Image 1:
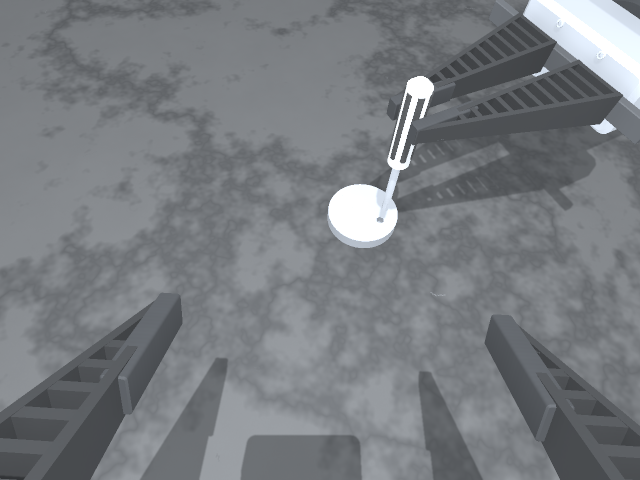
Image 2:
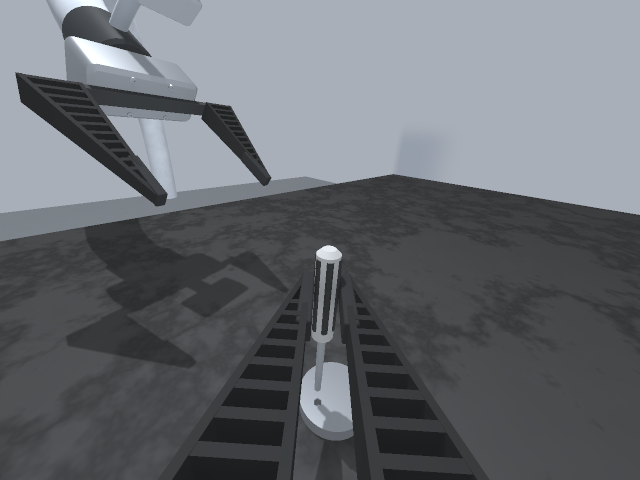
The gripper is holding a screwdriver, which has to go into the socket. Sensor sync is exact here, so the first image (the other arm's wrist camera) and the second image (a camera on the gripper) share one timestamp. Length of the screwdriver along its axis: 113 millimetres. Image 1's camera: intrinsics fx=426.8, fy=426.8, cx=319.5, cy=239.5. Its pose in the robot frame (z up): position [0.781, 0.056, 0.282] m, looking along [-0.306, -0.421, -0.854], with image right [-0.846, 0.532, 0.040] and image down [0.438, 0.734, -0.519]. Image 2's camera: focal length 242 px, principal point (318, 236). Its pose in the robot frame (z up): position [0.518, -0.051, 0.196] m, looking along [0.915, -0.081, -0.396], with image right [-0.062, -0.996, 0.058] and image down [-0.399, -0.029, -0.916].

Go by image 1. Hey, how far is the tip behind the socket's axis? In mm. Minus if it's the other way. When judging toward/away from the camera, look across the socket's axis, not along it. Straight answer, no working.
-0.7
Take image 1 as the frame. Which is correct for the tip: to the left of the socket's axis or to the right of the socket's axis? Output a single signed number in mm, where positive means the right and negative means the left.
0.9
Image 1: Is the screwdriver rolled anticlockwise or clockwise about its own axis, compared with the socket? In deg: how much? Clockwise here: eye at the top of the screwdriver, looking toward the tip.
Hard to tell from this view: somewhere between 26.0° clockwise and 9.0° anticlockwise. A closer look or another angle would help.
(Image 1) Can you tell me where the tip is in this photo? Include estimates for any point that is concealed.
(384, 209)
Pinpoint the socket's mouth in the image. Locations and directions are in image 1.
(380, 219)
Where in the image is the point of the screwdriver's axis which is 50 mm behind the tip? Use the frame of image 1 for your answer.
(397, 163)
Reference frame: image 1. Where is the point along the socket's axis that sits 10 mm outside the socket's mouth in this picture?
(382, 212)
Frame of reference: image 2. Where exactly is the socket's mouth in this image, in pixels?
(317, 402)
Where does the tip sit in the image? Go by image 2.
(317, 388)
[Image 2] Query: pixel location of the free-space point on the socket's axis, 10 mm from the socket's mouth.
(318, 393)
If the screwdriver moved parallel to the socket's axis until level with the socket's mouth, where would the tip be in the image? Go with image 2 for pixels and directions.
(316, 402)
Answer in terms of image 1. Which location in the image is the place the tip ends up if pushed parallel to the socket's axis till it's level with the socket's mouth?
(381, 220)
